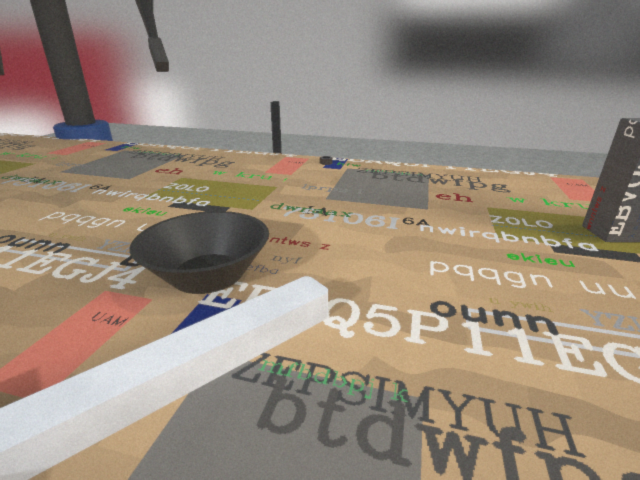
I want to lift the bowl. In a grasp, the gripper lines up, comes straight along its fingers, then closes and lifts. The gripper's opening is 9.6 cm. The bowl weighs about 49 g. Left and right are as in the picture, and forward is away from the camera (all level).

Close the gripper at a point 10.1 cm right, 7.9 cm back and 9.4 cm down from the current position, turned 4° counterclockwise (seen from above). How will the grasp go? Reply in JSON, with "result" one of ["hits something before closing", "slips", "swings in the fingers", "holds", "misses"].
{"result": "misses"}
